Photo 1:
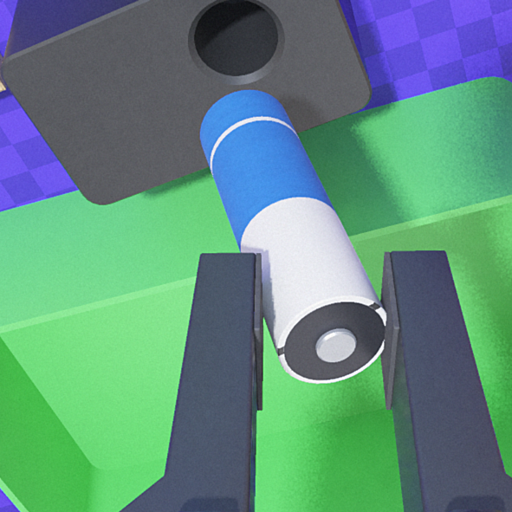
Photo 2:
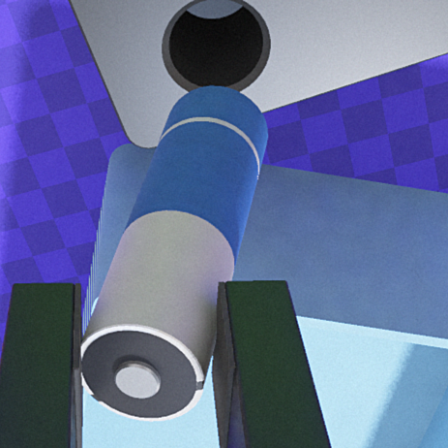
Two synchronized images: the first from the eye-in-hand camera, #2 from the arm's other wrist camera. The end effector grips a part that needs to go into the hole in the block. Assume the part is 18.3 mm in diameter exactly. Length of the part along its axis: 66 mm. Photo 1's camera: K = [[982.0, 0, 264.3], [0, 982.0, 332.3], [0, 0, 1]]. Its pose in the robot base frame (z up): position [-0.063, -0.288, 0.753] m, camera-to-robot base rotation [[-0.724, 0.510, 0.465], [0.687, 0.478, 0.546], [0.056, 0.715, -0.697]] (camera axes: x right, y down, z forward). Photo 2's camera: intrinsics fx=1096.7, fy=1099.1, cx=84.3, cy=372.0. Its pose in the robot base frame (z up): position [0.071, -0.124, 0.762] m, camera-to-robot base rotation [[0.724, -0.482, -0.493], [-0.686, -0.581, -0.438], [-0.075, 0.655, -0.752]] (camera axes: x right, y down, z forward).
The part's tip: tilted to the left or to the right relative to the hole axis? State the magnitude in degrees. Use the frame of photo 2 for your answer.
11° right
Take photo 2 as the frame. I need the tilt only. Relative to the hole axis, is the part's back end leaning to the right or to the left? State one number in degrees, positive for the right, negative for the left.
-11
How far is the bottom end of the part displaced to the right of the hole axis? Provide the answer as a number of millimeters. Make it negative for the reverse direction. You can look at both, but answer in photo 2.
-0.3
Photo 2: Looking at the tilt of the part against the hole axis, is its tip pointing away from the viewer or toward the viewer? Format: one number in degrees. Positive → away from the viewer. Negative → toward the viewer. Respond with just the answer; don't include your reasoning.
-2
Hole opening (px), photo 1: (236, 42)
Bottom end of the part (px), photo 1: (244, 129)
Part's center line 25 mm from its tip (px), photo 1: (273, 198)
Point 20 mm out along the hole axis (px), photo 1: (239, 89)
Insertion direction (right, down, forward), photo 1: [-0.06, -0.72, 0.70]
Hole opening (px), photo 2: (215, 48)
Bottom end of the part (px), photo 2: (217, 131)
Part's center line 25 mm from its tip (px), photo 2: (191, 210)
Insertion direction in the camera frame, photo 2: [0.08, -0.66, 0.75]
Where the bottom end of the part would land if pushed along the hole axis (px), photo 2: (214, 47)
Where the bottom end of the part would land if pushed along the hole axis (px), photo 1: (237, 42)
